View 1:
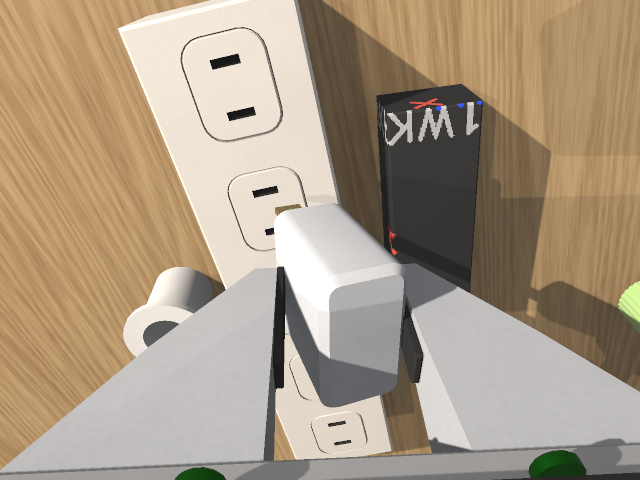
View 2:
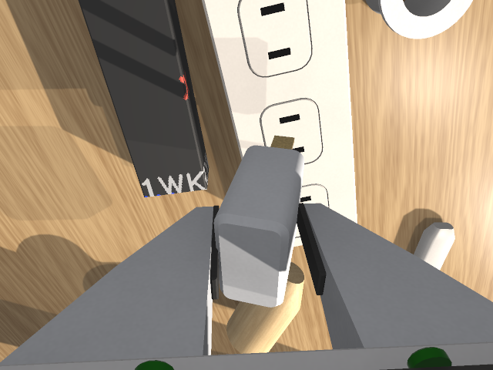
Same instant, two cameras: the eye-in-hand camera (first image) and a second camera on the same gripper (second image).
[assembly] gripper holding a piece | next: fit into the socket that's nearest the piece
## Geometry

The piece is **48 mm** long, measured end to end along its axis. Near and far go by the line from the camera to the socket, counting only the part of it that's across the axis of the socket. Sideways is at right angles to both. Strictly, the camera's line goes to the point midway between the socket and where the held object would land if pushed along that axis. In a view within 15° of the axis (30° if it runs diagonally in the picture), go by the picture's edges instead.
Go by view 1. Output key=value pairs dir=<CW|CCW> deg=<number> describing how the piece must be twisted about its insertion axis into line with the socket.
dir=CCW deg=12
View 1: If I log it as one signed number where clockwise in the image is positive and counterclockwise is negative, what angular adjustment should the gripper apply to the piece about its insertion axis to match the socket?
-12°
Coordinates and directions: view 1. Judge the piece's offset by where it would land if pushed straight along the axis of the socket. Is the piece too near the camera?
Yes
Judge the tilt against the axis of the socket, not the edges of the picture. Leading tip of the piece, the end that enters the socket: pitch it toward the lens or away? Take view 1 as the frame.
Toward the lens
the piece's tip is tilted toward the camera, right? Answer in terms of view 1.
no
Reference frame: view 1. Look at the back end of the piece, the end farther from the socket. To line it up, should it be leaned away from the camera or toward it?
Away
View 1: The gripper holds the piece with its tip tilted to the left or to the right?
The tip is tilted to the left.
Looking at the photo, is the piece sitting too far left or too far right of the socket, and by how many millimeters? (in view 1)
Too far right, 4.7 mm
